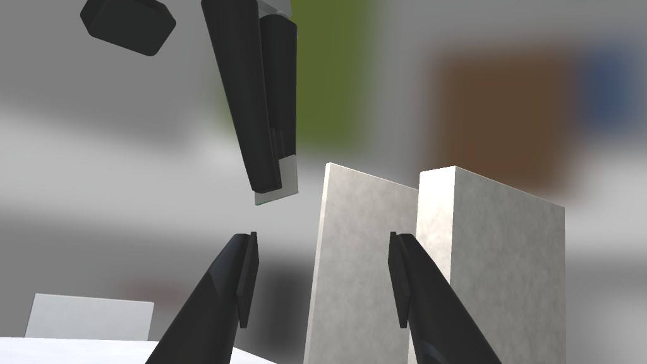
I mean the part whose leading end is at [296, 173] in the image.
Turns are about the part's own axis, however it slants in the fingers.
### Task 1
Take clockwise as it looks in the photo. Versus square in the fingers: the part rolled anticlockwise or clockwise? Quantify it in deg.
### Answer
clockwise, 11°

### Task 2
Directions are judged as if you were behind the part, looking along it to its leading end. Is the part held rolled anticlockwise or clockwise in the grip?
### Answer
anticlockwise

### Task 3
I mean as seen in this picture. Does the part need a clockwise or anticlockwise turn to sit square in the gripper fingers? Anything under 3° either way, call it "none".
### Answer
anticlockwise

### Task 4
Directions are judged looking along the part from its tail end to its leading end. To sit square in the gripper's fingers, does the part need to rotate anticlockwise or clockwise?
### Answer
clockwise
